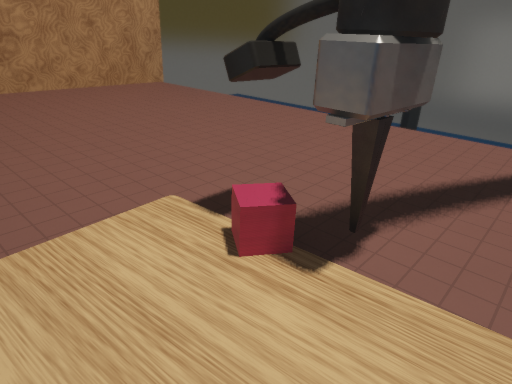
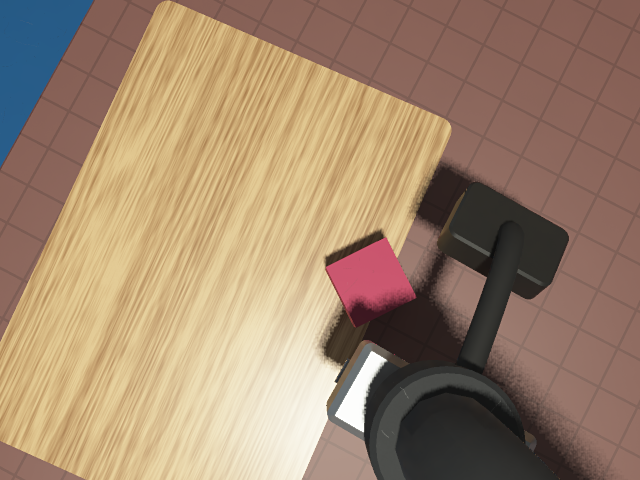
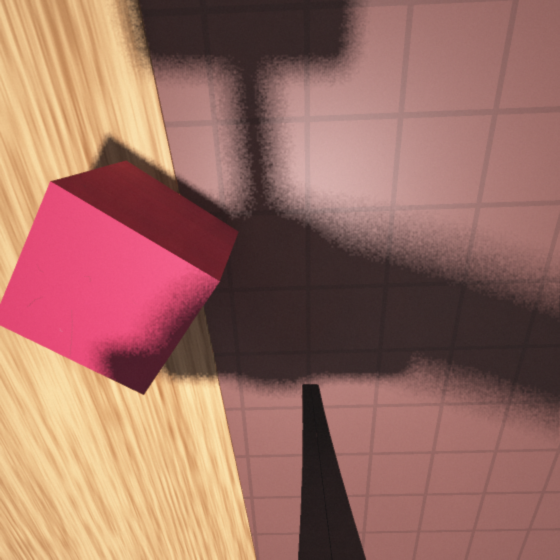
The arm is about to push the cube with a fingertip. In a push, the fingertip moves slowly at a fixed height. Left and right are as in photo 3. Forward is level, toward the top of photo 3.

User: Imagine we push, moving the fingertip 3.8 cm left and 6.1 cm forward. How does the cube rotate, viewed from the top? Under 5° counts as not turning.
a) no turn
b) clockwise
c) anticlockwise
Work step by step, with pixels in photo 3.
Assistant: The push goes from (310, 388) to (208, 249).
In photo 3, it goes mostly up.
The center of mass is at (134, 269). Projected to the push's height, it's at (146, 257).
The push's line passes right of the center of mass.
Pushing up, right of the center of mass, turns it counterclockwise.
Answer: c

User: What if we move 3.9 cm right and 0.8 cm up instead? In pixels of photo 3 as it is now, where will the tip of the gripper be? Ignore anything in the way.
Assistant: (407, 402)

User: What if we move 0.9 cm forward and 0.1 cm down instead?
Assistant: (310, 368)

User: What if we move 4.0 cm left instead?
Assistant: (215, 387)
